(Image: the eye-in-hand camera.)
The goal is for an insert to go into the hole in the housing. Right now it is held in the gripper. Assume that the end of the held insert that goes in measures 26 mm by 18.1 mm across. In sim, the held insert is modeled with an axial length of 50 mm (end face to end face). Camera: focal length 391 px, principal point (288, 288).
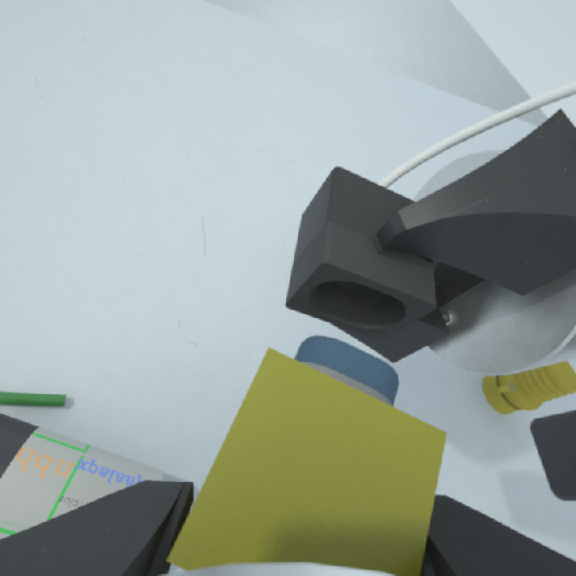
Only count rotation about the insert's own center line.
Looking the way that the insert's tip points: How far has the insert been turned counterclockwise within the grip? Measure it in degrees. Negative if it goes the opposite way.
-11.5

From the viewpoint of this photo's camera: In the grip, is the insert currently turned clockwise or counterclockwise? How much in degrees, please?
11.5° clockwise

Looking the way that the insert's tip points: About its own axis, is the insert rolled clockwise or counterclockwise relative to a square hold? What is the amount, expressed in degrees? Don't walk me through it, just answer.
11.5° clockwise
